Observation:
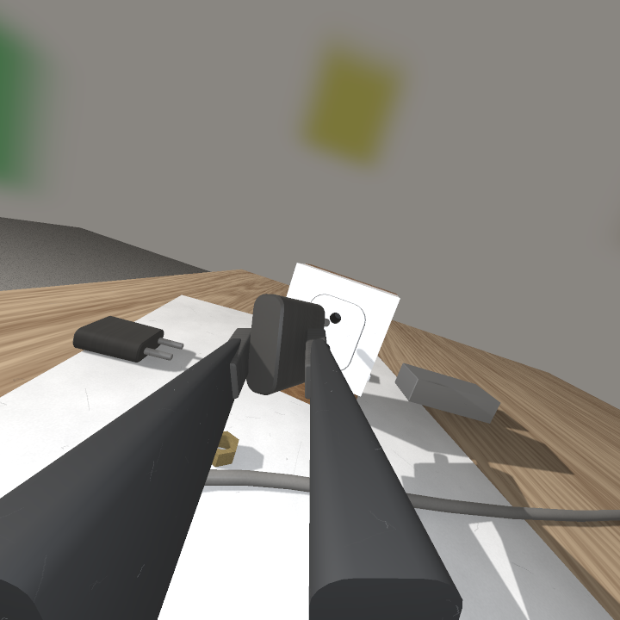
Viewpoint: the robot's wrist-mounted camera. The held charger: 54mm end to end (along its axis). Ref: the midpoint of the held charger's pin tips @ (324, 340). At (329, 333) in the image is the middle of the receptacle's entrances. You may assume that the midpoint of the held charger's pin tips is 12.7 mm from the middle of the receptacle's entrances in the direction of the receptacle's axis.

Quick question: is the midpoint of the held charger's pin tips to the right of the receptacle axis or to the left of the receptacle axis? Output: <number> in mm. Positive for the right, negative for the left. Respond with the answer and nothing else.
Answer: -0.6
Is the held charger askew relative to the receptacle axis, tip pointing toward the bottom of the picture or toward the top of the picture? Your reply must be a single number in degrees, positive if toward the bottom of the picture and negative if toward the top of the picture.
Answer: 11.1
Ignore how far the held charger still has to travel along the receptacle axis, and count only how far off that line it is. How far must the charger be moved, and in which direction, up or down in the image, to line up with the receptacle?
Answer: 1.1 mm up
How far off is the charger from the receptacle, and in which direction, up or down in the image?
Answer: 1.1 mm down
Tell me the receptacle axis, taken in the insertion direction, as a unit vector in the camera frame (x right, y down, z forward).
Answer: [0.24, -0.12, 0.96]
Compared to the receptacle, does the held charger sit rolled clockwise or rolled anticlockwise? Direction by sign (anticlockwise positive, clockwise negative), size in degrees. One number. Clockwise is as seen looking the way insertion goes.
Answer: 16.9
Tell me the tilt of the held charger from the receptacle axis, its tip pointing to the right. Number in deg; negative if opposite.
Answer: 13.6
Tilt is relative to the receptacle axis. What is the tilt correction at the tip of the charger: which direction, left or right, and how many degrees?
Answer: Left, 13.6°
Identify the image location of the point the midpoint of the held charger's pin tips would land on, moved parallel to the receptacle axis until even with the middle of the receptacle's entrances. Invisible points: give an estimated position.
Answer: (328, 335)
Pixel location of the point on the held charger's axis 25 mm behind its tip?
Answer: (302, 341)
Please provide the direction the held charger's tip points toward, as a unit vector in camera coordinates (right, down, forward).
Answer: [0.46, 0.08, 0.89]
